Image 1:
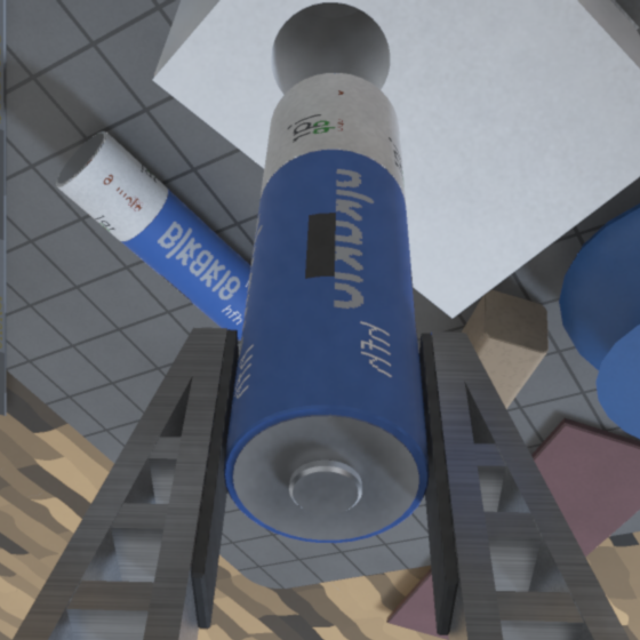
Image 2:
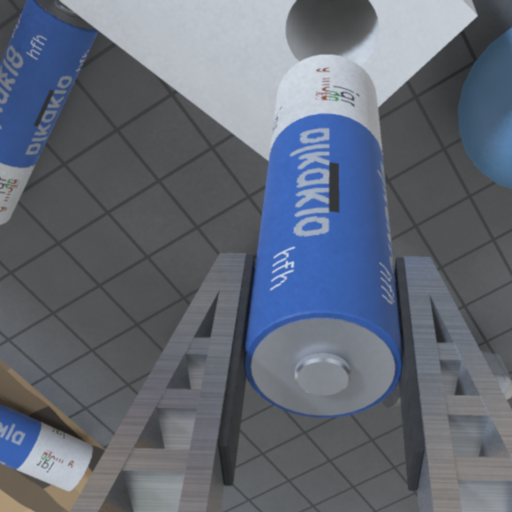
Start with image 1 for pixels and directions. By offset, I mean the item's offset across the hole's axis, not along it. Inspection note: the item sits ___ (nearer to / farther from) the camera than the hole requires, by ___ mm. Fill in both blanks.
Nearer to, 1.7 mm
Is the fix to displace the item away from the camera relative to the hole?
Yes
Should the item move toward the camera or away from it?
away
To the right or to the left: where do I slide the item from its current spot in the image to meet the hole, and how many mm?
To the left, 0.8 mm
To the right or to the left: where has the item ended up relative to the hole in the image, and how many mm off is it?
To the right, 0.8 mm
